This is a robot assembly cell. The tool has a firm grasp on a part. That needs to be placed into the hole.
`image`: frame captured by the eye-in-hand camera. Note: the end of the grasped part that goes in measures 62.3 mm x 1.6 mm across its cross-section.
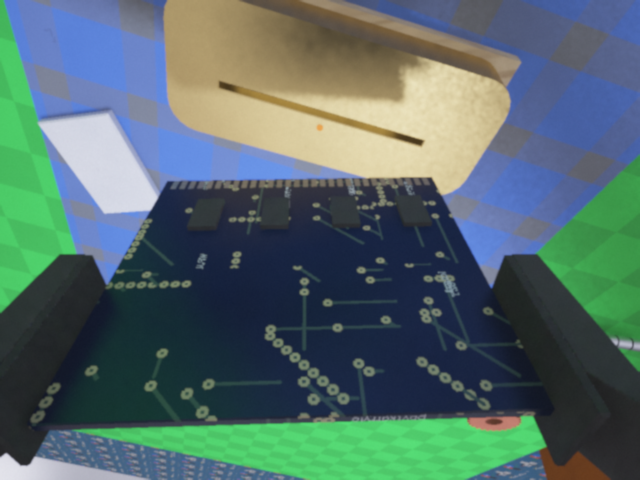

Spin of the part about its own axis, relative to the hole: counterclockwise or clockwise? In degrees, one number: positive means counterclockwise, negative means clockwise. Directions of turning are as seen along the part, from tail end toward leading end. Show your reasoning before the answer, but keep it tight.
Across its leading end, its midline runs from (172,183) to (426,179)
Matched to the hole, that would run from (169,154) to (417,205)
So it's rolled about 14° counterclockwise
Answer: +14
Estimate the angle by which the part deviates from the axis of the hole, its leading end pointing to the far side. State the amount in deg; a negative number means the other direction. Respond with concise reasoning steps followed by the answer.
If it were straight, the part would be seen about 37° from end-on
It's seen about 29° from end-on
Its tail end leans 37 - 29 = 8° to the near side, so its leading end points to the far side
Answer: +8
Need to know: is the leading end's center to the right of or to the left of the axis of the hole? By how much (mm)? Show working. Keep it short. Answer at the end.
Leading end at (300,181), hole at (323,115)
Gap along the axis ≈ 32.7 mm
Pushed straight in, it lands at (317,116)
Its miss has a component of 5.6 px left
Scale that way ≈ 3.37 px/mm
Offset = 5.6 / 3.37 = 1.7 mm
Answer: 1.7 mm left
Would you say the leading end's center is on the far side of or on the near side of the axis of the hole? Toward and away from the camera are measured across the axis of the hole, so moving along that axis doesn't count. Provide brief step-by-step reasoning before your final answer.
Leading end at (300,181), hole at (323,115)
Gap along the axis ≈ 32.7 mm
Pushed straight in, it lands at (317,116)
Its miss has a component of 2.7 px to the far side
Scale that way ≈ 3.13 px/mm
Offset = 2.7 / 3.13 = 0.9 mm
Answer: far side
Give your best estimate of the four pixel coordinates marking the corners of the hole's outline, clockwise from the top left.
(220,82), (422,140), (419,146), (220,89)
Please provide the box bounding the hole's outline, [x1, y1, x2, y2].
[220, 82, 422, 146]
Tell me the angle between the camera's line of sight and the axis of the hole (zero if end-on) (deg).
27
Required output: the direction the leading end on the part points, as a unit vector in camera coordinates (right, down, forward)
[-0.03, -0.62, 0.79]
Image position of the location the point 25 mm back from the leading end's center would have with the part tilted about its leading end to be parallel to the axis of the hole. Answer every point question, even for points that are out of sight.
(281,258)
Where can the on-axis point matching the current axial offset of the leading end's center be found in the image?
(308,180)
